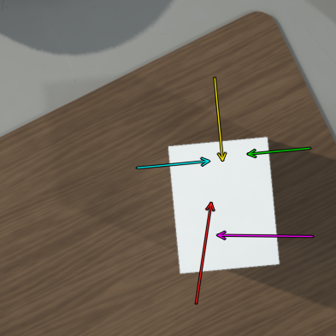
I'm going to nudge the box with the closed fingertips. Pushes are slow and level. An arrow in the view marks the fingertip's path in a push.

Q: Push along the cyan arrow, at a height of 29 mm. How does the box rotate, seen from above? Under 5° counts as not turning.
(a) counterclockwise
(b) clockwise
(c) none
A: b
